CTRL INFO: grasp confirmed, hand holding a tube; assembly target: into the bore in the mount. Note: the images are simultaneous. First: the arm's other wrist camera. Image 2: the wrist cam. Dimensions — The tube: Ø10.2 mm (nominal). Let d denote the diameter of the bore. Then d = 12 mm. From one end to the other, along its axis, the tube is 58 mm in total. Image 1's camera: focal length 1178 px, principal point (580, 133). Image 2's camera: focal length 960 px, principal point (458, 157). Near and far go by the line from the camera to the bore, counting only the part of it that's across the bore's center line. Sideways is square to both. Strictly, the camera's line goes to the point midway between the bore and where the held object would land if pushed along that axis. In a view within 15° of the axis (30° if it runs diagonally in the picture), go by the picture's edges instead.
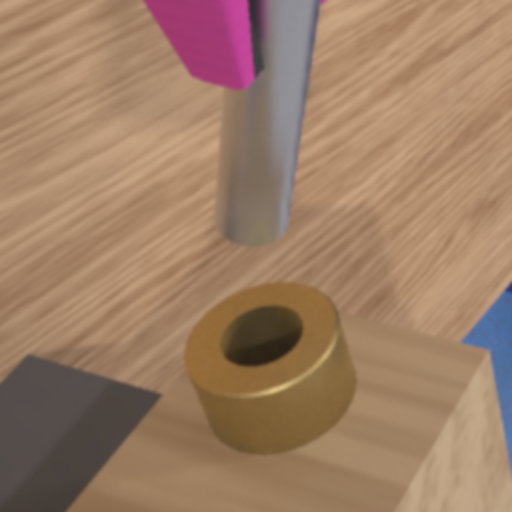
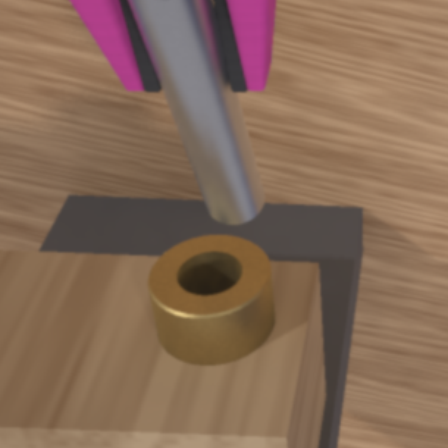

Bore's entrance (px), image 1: (261, 335)
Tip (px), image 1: (251, 217)
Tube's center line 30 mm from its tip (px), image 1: (268, 64)
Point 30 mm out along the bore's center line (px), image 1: (205, 175)
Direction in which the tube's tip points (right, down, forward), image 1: [-0.26, 0.67, 0.69]
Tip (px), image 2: (235, 199)
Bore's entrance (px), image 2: (209, 272)
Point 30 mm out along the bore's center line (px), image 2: (190, 141)
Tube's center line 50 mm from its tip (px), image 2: (174, 10)
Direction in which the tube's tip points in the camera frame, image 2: [-0.03, 0.54, 0.84]
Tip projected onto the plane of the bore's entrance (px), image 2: (244, 271)
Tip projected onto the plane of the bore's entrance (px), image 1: (280, 304)

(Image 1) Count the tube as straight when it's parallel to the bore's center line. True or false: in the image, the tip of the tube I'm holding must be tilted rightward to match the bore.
True

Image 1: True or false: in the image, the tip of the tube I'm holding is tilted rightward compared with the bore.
False

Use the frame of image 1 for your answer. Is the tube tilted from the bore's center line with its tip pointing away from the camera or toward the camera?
Away

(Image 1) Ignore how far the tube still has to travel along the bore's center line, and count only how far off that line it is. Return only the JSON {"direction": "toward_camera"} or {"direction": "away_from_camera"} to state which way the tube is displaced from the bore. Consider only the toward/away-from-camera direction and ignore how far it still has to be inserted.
{"direction": "away_from_camera"}
